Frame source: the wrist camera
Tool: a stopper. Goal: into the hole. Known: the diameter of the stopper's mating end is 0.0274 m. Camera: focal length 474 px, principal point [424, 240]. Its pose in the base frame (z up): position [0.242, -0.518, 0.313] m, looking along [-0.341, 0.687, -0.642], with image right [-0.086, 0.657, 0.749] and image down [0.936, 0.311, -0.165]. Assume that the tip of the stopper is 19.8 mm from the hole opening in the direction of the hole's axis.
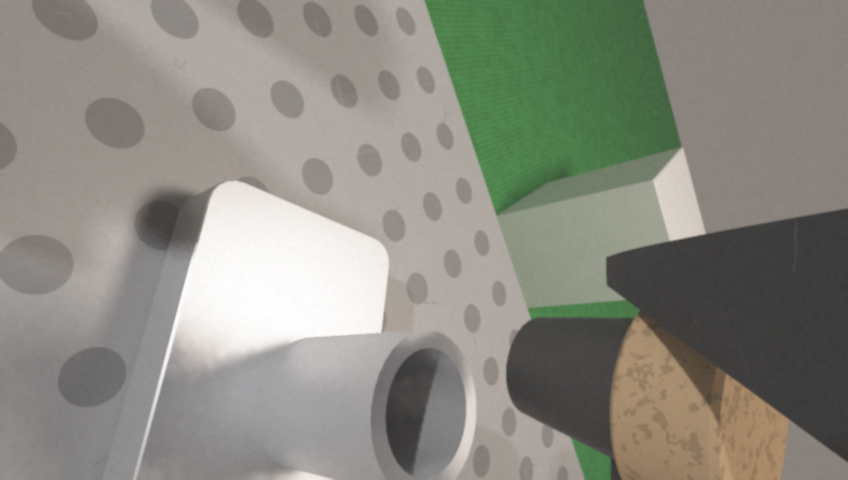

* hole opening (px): [429, 410]
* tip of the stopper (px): [537, 365]
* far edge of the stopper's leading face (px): [564, 369]
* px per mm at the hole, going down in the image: 4.6
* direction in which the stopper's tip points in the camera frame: [-0.65, 0.00, 0.76]
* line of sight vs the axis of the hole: 49°
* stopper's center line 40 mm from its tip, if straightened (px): [740, 366]
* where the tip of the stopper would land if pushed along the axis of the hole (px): [468, 365]
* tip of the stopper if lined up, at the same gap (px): [503, 417]
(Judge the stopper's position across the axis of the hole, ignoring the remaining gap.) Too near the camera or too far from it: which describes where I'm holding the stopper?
Too far from it.
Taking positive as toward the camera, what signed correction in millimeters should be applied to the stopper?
+14.6 mm
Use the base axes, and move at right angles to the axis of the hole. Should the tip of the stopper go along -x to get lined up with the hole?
no
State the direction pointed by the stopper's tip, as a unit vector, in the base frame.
[-0.20, 0.10, -0.97]
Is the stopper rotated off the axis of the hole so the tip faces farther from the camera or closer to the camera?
farther
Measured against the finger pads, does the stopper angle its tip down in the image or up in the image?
down
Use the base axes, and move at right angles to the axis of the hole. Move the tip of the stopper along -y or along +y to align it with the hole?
-y
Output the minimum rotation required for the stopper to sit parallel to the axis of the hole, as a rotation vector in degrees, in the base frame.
[-6, -12, 0]
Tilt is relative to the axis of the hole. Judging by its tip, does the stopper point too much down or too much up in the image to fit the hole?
up
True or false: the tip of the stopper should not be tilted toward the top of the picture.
True
